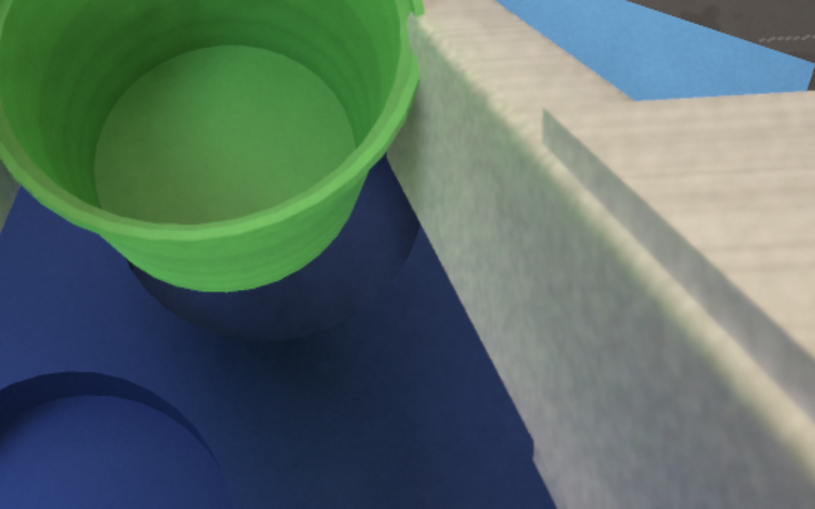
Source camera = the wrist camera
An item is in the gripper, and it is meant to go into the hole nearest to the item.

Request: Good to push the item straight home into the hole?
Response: Not yet. Move the item 5.2 mm right and 9.1 mm away from the camera. Then push it straight in.

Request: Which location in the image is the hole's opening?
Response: [265, 188]

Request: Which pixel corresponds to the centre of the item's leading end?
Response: [224, 159]

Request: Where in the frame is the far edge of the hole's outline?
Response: [239, 62]

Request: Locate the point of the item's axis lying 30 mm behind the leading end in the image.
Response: [195, 37]

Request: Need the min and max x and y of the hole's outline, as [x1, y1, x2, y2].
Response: [113, 58, 423, 340]

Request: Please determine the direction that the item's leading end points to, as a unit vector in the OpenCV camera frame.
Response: [0.12, 0.53, 0.84]

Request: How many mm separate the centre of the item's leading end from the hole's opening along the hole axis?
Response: 29.5 mm

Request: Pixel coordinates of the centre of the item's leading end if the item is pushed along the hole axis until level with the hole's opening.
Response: [244, 245]
